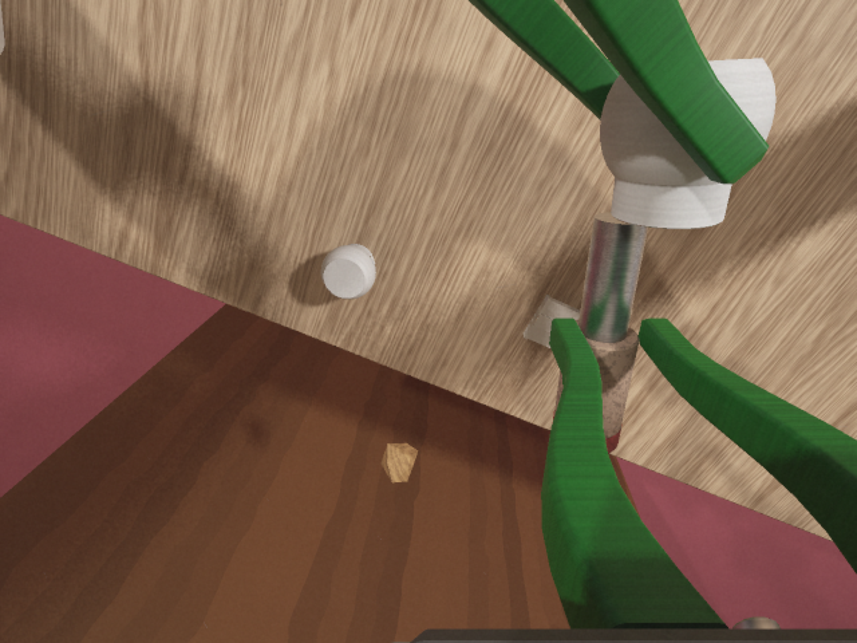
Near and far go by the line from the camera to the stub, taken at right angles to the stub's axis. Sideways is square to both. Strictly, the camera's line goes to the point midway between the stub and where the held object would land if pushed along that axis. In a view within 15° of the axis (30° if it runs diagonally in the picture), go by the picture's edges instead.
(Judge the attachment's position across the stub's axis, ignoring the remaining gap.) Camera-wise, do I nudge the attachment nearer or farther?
farther

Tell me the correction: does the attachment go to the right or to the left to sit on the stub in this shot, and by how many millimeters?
To the left, 10.1 millimeters

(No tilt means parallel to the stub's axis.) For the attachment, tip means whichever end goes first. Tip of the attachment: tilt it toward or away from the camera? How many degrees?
Toward, 2°

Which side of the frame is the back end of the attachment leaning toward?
Left

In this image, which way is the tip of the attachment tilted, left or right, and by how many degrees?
Right, 2 degrees
